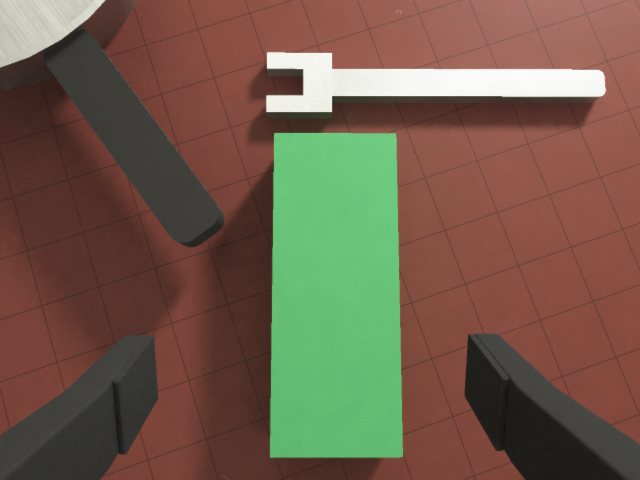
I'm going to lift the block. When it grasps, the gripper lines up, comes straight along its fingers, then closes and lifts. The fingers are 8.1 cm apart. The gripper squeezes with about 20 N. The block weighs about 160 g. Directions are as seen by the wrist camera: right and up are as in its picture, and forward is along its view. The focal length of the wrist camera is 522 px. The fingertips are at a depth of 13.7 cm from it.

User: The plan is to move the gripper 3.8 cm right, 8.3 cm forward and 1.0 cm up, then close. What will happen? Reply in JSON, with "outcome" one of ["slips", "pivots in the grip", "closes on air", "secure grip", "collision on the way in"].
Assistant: {"outcome": "collision on the way in"}

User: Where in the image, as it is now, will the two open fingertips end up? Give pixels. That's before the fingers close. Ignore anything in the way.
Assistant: (309, 294) and (501, 293)
